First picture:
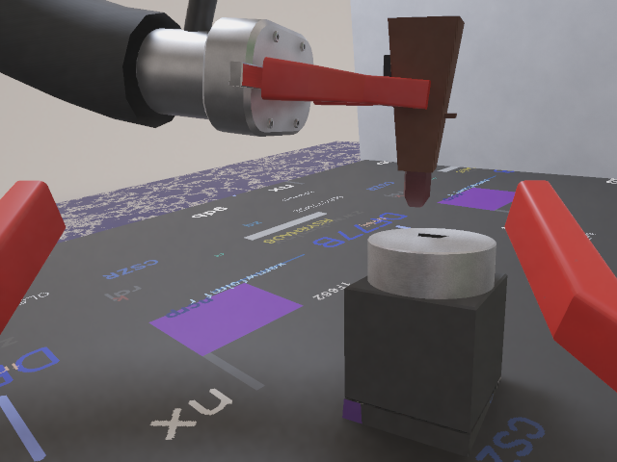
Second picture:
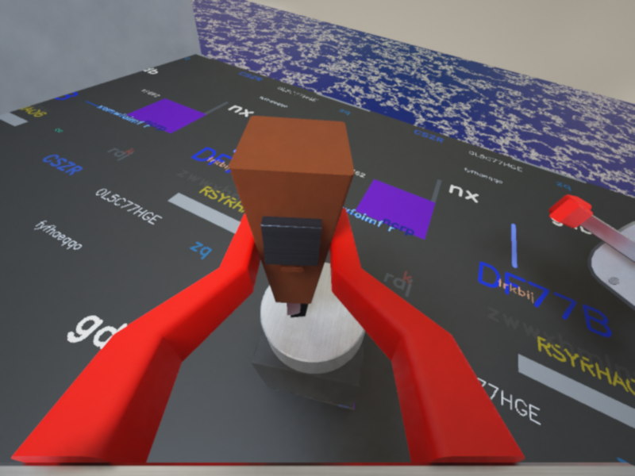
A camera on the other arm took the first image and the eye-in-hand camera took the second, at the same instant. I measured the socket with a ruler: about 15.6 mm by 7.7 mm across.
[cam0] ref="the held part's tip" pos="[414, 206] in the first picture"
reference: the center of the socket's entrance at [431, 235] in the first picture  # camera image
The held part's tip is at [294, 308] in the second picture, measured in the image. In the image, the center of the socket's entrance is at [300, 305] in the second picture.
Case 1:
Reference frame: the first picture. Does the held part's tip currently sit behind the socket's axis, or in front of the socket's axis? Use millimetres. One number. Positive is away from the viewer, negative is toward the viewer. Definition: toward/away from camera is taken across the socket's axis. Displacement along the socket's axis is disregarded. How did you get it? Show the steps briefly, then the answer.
The first picture: tip at [414, 206], socket at [431, 235]
The second picture: tip at [294, 308], socket at [300, 305]
Let g be the gap along the axis, d the offset away from the first picture's camera, and s the offset to the right in the first picture
s ≈ -8.5 mm
In the first picture it looks 14.7 mm out along the axis: 0.98 g + 0.19 d = 14.7
In the second picture it looks -3.4 mm across the axis (right is positive): -1.0 d + 0.04 s = -3.4
Solving: g = 14.4 mm, d = 3.1 mm
=> 3.1

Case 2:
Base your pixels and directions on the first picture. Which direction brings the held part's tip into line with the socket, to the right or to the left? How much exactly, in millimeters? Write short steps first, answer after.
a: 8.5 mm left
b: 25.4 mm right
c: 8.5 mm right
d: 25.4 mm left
Tip at [414, 206], socket at [431, 235]
Gap along the axis ≈ 14.4 mm
Pushed straight in, it lands at [414, 234]
Its miss has a component of 17.1 px to the left
Scale that way ≈ 2.01 px/mm
Offset = 17.1 / 2.01 = 8.5 mm
=> c

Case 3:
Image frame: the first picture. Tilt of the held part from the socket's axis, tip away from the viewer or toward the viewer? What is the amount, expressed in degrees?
Away, 6°

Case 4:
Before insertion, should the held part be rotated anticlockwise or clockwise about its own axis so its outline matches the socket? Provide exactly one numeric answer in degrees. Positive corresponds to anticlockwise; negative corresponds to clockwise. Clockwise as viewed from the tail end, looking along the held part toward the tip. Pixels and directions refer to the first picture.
-12

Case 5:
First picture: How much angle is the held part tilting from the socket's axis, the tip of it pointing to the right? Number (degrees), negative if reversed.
-2

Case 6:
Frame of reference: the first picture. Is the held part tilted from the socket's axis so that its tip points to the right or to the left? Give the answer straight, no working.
Left

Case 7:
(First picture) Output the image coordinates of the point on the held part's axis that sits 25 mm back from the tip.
[418, 156]

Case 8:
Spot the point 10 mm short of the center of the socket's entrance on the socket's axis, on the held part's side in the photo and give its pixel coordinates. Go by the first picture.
[431, 216]

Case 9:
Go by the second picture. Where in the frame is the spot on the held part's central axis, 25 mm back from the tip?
[294, 278]

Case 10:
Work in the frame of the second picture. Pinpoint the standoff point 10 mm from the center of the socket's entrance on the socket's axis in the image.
[299, 296]

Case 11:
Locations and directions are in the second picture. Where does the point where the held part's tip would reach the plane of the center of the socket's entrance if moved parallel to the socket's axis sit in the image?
[296, 320]

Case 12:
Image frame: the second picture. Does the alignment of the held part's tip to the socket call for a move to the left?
No
